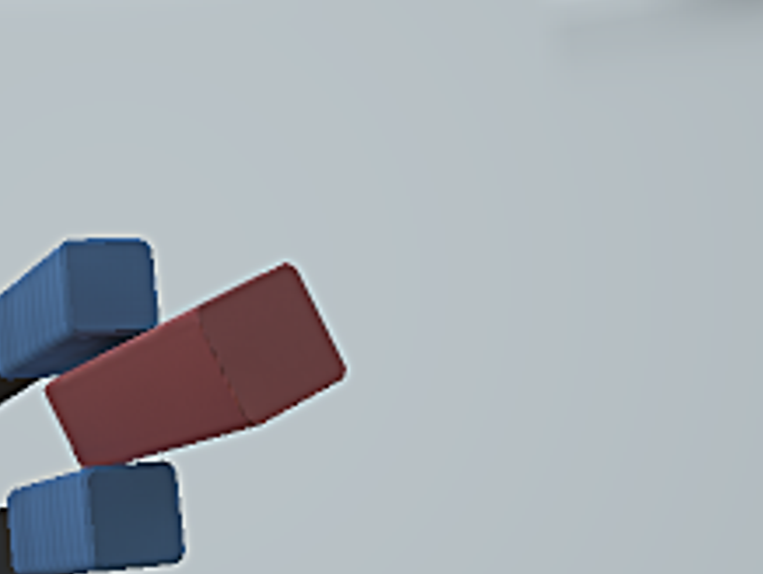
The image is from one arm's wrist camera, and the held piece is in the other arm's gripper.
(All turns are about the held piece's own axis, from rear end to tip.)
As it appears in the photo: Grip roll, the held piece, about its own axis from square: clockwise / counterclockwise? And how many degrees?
22 degrees counterclockwise

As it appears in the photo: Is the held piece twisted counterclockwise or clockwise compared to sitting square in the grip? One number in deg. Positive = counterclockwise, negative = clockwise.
22
